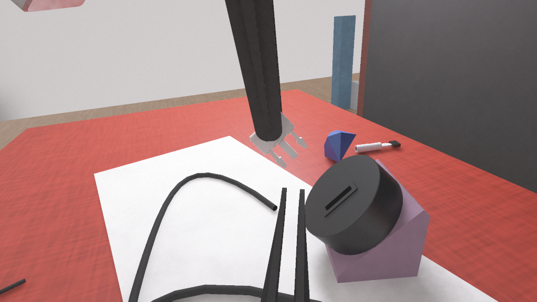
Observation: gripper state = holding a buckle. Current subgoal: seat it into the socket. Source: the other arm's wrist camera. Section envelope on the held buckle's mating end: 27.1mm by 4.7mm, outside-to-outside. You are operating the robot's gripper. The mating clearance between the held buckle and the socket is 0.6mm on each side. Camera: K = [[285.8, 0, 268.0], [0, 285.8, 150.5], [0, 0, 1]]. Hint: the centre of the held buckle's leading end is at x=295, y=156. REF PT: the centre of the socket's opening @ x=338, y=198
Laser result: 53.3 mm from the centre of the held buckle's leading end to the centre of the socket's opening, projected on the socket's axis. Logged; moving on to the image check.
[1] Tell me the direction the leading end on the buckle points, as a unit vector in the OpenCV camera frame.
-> [0.69, 0.69, 0.20]

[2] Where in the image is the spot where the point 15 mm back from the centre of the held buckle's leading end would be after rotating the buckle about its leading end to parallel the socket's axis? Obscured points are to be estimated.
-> x=281, y=145

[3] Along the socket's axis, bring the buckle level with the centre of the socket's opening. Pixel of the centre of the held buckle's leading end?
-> x=341, y=194

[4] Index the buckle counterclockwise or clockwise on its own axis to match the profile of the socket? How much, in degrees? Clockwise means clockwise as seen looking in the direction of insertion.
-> Clockwise, 9°

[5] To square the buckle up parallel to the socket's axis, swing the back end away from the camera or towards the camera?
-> Towards

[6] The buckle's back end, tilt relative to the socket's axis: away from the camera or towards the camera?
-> Away

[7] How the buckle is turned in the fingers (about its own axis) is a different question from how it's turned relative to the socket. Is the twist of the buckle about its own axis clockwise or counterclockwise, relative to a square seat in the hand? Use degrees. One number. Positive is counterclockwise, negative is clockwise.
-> 22

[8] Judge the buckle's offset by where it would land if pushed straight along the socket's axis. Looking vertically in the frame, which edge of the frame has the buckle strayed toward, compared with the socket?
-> The top edge

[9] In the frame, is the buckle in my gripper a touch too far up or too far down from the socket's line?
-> up

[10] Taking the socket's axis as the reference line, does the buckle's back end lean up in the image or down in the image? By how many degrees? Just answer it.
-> Up, 6°

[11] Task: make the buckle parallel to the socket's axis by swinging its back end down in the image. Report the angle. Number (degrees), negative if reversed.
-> 6

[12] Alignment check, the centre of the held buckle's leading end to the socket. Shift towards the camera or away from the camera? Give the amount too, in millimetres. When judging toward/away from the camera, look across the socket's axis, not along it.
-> Away, 0.6 mm
